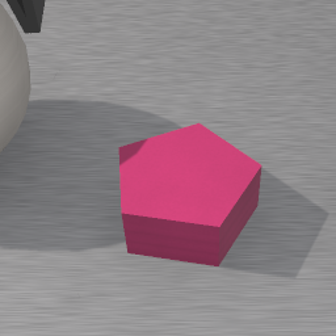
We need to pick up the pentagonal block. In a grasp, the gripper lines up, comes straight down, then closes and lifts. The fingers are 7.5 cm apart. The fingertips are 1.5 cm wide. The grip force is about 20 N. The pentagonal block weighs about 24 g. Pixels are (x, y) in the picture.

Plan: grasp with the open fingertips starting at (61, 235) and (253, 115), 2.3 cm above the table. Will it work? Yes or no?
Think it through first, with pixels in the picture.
Way in: clear.
Between the pads: nothing. They close 0.4 cm short of it.
Answer: No
